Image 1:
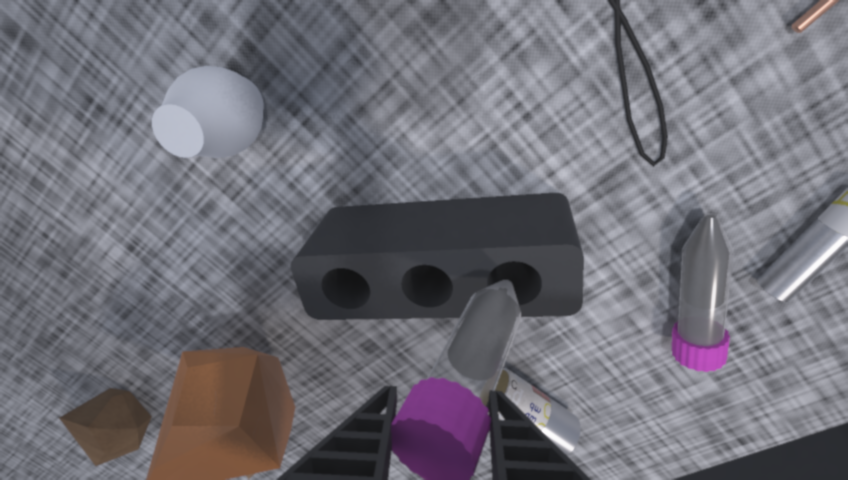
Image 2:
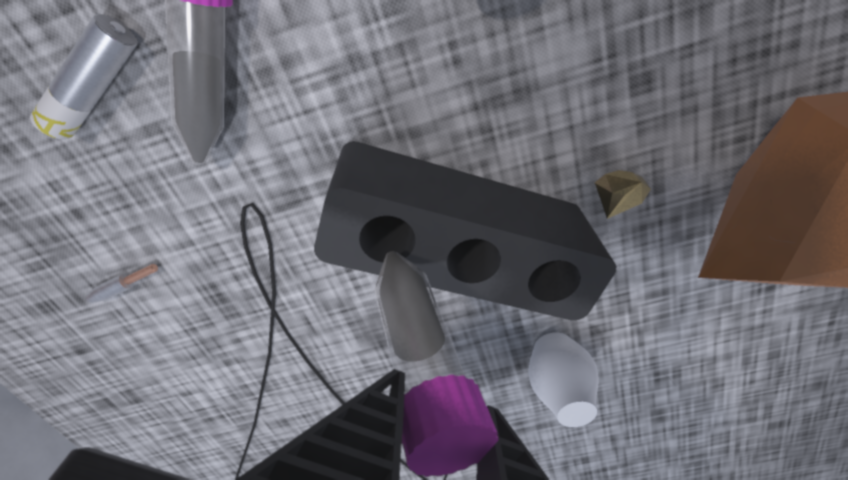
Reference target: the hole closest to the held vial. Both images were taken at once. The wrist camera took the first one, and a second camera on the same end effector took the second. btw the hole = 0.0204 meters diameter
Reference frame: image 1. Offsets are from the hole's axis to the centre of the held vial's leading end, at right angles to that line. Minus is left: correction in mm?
2.8 mm
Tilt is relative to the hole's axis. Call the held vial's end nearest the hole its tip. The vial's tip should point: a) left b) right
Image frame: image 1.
a
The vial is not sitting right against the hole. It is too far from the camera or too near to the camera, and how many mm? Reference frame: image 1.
Too near to the camera, by 2.9 mm.
